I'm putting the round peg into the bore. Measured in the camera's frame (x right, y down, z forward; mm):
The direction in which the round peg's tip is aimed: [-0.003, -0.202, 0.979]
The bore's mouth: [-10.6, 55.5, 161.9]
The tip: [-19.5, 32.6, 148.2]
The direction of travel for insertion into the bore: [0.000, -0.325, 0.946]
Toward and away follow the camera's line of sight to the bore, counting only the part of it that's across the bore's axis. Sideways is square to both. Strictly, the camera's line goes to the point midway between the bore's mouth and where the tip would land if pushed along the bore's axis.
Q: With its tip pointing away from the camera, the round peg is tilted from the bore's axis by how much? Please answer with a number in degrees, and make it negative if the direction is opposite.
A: +7
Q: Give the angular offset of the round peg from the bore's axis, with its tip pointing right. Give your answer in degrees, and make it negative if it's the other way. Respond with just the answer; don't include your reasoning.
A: +1
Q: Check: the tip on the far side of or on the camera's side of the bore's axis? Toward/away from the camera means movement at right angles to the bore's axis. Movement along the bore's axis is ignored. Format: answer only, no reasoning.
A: Camera's side
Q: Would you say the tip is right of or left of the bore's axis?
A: Left
